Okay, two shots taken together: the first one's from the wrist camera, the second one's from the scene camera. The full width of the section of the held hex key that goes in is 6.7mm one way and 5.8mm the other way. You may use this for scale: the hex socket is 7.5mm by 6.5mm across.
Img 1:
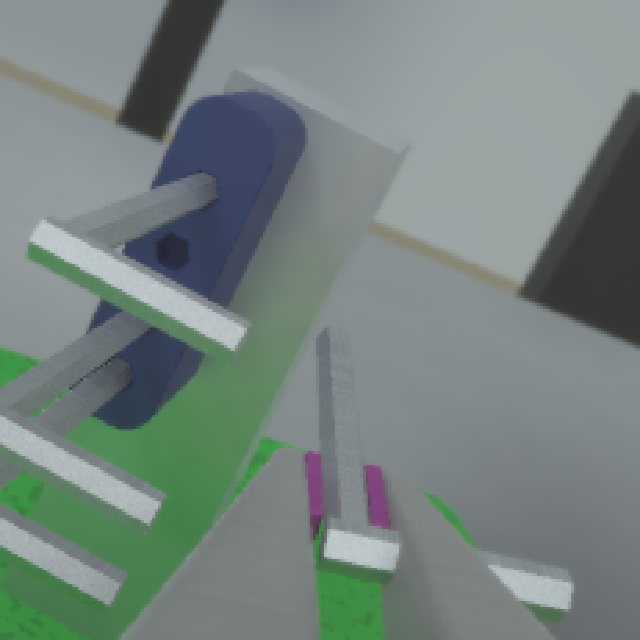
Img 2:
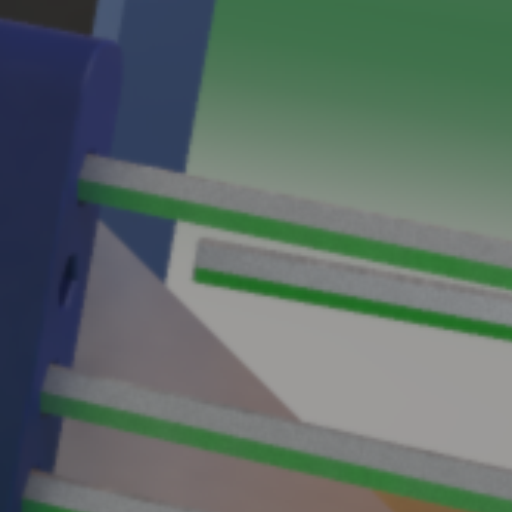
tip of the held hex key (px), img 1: [333, 341]
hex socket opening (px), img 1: [171, 253]
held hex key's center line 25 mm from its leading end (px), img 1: [336, 389]
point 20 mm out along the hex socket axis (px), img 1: [139, 271]
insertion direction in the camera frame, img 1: [0.18, -0.22, 0.96]
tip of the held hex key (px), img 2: [194, 259]
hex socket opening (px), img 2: [68, 283]
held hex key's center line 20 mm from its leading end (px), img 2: [335, 285]
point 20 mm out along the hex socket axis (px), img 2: [216, 315]
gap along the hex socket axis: 8 mm
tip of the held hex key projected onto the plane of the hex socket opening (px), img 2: [139, 247]
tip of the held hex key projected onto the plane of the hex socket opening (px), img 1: [339, 331]
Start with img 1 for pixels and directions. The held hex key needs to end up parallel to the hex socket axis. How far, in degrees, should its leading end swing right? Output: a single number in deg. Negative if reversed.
10
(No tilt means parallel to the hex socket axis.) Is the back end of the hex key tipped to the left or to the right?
right
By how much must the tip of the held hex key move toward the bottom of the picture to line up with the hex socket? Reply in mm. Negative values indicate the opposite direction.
-14
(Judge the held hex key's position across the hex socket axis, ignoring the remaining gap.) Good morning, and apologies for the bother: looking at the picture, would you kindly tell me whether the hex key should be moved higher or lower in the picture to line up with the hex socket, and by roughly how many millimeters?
Higher, by 14 mm
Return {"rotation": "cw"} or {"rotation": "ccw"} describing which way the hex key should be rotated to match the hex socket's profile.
{"rotation": "cw"}
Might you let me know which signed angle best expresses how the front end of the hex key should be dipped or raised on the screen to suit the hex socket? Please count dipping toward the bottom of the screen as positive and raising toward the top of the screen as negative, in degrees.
+5°
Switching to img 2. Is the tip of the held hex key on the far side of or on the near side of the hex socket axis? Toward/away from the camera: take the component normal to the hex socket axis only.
far side
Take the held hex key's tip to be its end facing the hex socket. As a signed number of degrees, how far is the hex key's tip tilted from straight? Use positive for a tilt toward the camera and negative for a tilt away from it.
+12°
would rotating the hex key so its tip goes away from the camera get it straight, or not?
yes
